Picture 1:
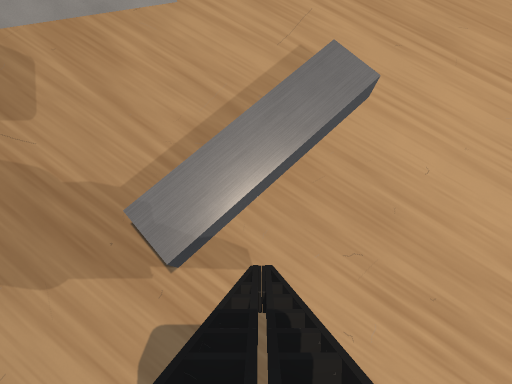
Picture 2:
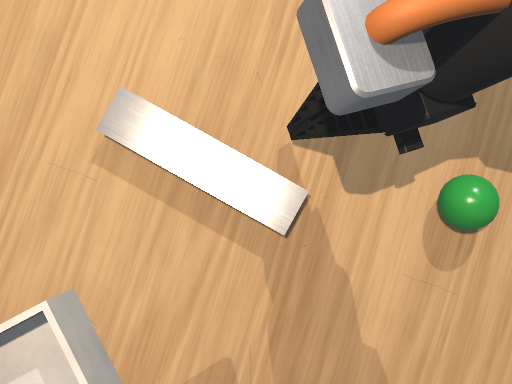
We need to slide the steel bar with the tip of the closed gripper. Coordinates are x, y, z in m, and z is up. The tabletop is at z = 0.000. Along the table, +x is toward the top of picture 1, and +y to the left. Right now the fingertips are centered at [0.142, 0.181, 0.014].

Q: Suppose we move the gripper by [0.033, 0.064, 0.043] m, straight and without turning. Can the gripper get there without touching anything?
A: Yes.
